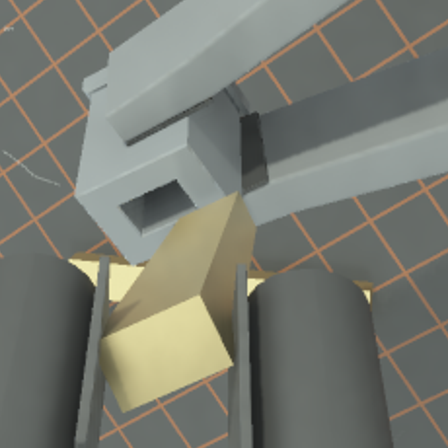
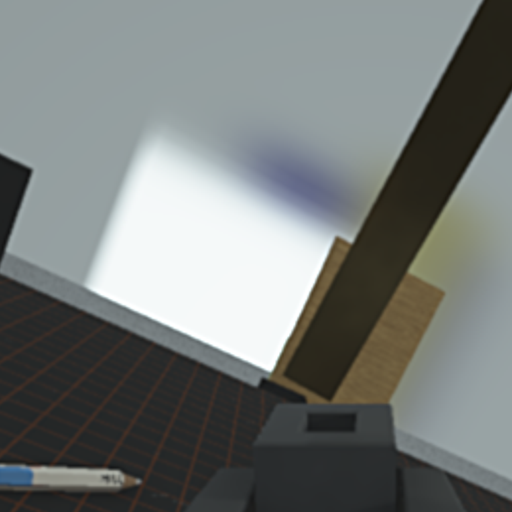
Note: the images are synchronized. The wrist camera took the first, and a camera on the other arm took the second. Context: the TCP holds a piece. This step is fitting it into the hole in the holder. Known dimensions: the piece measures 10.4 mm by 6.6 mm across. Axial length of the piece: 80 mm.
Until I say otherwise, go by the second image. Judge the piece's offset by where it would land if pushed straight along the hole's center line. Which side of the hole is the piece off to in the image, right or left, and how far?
Left, 1.9 mm
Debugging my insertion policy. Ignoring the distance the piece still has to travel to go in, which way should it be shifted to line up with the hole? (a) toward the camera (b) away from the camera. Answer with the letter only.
b
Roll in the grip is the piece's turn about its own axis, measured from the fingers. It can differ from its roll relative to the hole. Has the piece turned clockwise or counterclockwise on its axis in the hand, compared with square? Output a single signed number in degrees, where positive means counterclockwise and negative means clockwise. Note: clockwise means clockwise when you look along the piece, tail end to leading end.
+29
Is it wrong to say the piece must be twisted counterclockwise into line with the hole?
No
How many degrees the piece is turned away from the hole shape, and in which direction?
3° clockwise
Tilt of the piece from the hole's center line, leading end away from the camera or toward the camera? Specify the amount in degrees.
Away, 16°
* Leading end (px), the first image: [217, 222]
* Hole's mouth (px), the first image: [158, 208]
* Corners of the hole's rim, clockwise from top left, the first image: [118, 206], [175, 180], [198, 211], [141, 236]
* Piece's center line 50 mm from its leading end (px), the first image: [191, 284]
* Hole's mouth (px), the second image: [329, 420]
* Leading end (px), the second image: [314, 373]
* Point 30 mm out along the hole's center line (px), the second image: [325, 198]
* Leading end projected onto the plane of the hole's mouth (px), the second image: [315, 442]
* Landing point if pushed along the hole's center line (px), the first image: [217, 188]
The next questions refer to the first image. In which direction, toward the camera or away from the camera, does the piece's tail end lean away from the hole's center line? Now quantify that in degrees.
Toward, 32°
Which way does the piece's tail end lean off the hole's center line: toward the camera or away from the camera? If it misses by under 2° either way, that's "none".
Toward
